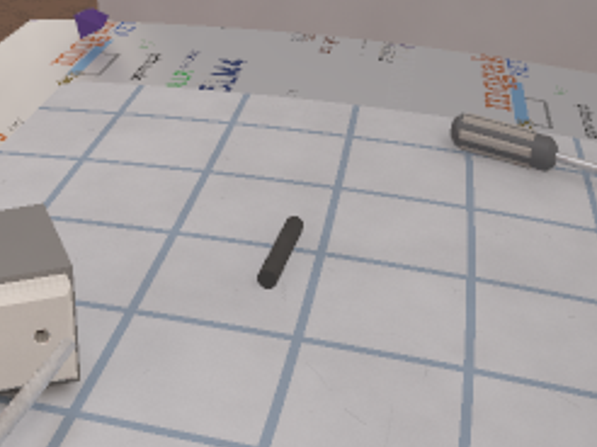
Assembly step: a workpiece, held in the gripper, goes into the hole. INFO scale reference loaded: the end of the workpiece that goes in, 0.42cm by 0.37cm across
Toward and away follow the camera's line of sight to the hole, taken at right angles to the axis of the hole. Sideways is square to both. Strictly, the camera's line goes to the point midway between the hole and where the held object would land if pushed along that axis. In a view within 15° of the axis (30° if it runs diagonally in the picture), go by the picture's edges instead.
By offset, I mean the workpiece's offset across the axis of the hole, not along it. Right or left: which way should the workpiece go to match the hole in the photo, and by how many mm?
Left, 5.8 mm
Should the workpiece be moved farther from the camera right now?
Yes
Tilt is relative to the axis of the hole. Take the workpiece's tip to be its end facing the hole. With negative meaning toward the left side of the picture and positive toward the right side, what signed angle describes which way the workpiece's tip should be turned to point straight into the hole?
-32°
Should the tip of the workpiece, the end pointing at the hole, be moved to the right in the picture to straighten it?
No
